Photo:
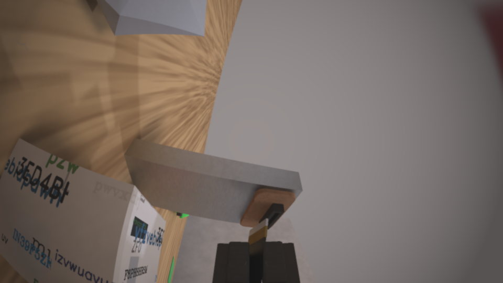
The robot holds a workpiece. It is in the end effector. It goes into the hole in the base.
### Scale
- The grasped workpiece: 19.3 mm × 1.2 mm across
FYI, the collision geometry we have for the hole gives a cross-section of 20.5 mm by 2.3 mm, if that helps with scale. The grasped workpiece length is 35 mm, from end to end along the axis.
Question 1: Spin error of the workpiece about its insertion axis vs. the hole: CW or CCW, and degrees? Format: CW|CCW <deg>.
CW 9.9
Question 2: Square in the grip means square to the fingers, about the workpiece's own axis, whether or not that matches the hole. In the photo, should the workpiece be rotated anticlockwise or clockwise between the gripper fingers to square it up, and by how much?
It should be rotated 25.6° anticlockwise between the fingers.
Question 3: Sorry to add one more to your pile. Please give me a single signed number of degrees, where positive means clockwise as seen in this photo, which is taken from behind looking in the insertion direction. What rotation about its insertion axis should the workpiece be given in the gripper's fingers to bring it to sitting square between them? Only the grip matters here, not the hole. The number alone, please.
-25.6
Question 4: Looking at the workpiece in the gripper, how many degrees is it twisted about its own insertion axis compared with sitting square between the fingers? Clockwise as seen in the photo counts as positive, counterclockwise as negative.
25.6°
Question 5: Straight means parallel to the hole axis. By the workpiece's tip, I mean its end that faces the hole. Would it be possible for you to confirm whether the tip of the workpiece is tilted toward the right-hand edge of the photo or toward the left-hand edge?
It is tilted toward the right-hand edge.
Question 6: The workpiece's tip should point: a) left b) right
a
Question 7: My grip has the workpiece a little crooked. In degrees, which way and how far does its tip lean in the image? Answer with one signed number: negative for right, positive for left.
-7.0°
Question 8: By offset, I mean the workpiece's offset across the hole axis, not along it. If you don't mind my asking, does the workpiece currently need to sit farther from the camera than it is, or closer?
farther
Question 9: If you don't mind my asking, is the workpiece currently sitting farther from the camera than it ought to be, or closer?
closer
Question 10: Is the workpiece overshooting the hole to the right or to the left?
left
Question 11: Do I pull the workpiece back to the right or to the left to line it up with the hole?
right
